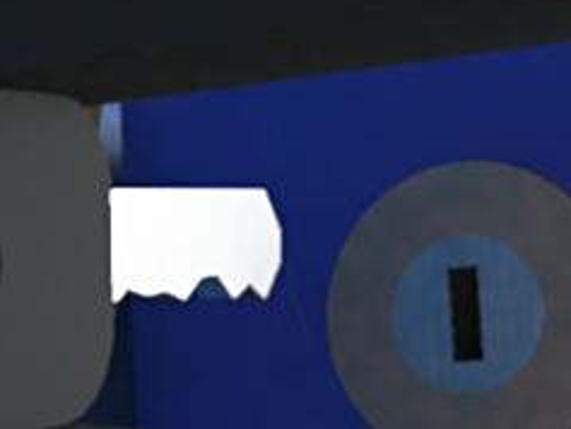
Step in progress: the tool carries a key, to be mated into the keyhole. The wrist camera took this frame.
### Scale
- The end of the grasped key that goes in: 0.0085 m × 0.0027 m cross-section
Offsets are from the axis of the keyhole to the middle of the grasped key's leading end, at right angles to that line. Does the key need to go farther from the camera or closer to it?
Closer to the camera, by 2.8 mm.

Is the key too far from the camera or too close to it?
Too far from the camera, by 2.8 mm.

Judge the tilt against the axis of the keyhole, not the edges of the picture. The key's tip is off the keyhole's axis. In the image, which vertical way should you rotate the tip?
Down

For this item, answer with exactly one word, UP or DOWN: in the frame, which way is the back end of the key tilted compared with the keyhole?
DOWN

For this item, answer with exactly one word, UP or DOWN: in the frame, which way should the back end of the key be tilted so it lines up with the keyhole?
UP

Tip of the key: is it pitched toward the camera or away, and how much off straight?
Away, 7.8°

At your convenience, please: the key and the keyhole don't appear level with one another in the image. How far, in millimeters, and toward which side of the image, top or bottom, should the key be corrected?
Toward the bottom, 3.8 mm

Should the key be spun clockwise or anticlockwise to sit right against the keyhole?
anticlockwise
